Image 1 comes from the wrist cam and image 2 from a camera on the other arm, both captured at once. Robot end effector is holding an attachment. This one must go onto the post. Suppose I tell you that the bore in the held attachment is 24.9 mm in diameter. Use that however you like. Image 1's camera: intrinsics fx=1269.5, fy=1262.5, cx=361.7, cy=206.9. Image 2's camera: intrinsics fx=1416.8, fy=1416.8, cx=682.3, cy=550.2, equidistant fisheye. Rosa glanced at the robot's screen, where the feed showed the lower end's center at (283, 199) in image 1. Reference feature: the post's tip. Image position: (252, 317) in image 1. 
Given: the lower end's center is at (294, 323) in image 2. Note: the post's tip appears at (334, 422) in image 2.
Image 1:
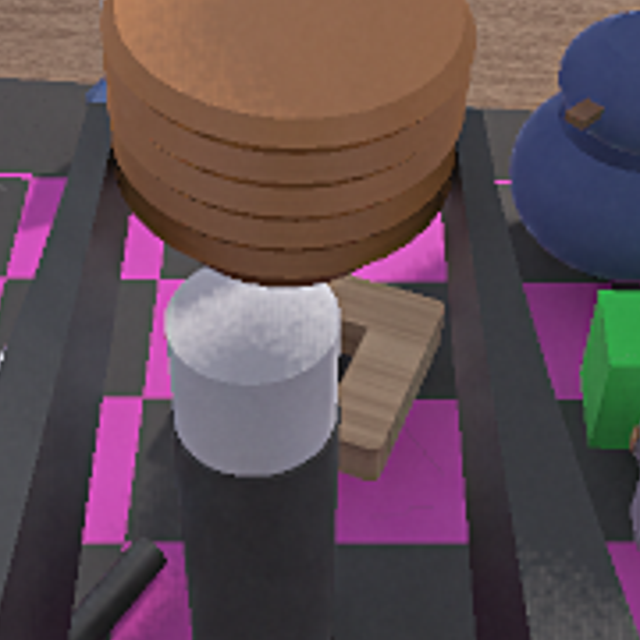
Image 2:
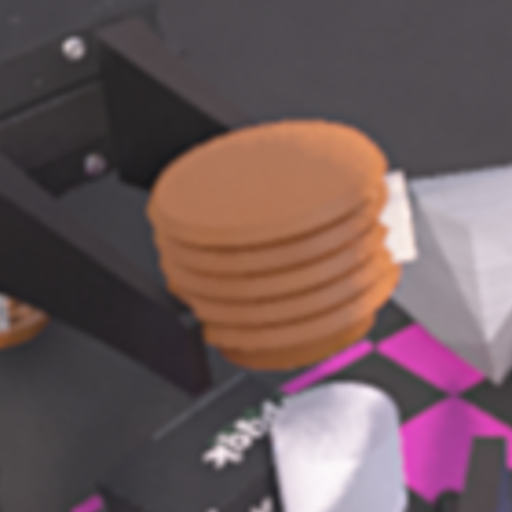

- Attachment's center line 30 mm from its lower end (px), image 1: (290, 10)
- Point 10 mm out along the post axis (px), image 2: (328, 380)
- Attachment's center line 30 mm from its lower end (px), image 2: (264, 177)
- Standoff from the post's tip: 24.5 mm
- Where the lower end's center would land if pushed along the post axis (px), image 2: (309, 428)
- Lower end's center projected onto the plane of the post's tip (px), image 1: (284, 328)

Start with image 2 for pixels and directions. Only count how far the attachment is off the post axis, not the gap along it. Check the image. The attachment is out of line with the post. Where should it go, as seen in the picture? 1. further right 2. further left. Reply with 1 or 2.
1

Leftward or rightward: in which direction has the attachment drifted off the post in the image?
Leftward

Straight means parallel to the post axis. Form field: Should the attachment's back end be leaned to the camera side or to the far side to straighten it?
The back end should be leaned 1.9° to the camera side.

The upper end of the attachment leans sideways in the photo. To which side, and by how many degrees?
Left, 3.6°

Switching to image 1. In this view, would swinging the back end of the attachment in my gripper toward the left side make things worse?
No
